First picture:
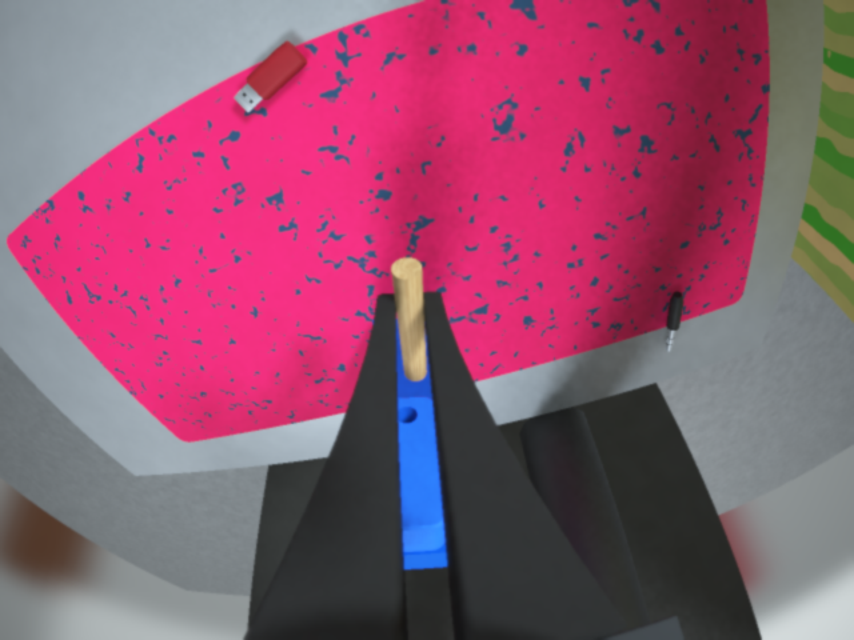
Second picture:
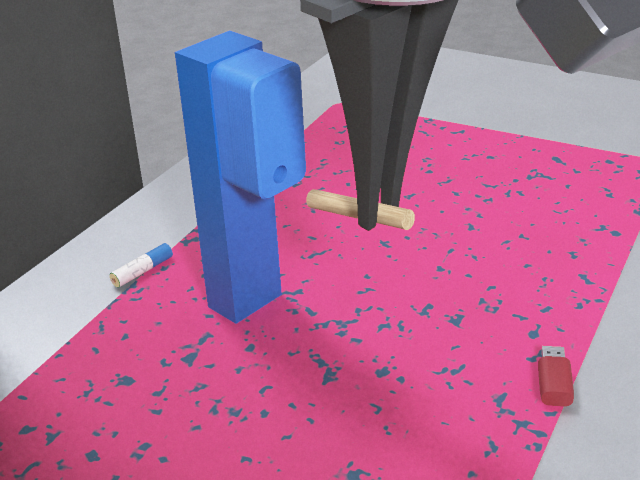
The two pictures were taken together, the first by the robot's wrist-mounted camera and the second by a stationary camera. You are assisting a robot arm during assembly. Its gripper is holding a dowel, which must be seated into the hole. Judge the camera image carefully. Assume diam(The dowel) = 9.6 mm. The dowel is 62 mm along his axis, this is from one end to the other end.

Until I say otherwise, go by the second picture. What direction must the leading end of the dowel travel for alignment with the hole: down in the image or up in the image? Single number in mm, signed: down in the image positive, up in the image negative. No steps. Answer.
-4.5
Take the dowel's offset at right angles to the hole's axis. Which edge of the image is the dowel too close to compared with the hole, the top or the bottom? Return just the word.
bottom
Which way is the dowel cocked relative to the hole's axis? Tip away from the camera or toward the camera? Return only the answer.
Away
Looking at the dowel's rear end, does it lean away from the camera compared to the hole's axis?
No
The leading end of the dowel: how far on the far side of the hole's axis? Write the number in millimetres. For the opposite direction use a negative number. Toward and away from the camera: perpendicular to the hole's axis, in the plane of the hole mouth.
-2.9
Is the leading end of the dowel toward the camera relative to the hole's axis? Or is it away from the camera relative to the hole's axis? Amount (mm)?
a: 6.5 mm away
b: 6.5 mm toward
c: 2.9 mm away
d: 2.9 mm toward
d
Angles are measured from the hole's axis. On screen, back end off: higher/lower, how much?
Higher, 8.7°
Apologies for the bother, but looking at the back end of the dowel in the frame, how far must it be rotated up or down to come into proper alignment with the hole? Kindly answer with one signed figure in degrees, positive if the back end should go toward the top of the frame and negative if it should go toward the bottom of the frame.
-8.7°
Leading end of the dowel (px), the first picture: (415, 371)
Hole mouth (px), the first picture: (406, 414)
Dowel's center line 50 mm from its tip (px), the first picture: (408, 293)
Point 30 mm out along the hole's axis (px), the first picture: (403, 373)
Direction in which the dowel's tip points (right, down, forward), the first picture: [0.02, 0.64, 0.77]
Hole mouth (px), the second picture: (280, 174)
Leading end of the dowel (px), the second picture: (312, 198)
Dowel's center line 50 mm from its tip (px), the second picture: (388, 215)
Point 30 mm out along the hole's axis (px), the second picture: (321, 192)
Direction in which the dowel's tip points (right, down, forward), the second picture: [-0.73, -0.19, 0.66]
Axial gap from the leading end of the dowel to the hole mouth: 28.8 mm
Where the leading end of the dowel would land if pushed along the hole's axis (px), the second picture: (273, 180)
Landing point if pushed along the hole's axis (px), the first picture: (417, 411)
